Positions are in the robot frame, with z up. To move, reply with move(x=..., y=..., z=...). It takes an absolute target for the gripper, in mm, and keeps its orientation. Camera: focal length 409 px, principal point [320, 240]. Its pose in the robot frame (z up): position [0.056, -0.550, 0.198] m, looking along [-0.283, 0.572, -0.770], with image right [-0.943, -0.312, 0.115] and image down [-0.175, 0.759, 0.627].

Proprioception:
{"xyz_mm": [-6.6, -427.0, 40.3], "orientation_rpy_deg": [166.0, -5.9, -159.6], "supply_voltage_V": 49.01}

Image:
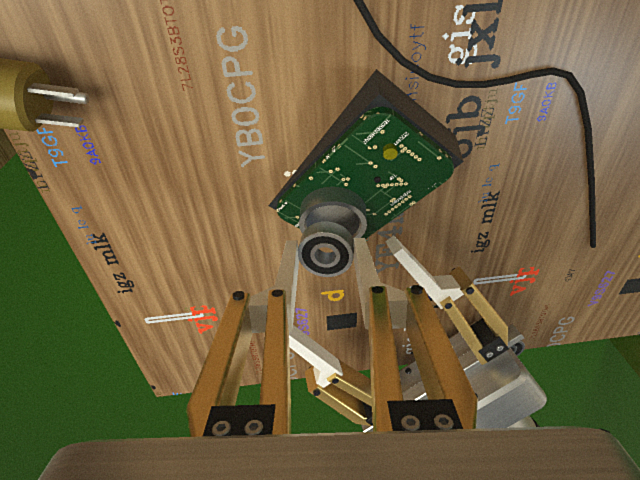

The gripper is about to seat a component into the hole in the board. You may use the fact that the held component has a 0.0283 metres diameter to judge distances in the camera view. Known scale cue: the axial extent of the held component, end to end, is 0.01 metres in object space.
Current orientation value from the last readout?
[166.0, -5.9, -159.6]

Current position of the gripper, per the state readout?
[-6.6, -427.0, 40.3]

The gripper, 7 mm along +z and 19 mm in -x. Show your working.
Now at [-6.6, -427.0, 40.3]
Move by [-19.0, 0.0, 7.0]
x: -6.6 - 19.0 = -25.6
y: -427.0 + 0.0 = -427.0
z: 40.3 + 7.0 = 47.3
=> move(x=-25.6, y=-427.0, z=47.3)

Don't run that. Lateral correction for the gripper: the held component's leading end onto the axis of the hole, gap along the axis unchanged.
move(x=-8.9, y=-428.4, z=40.8)
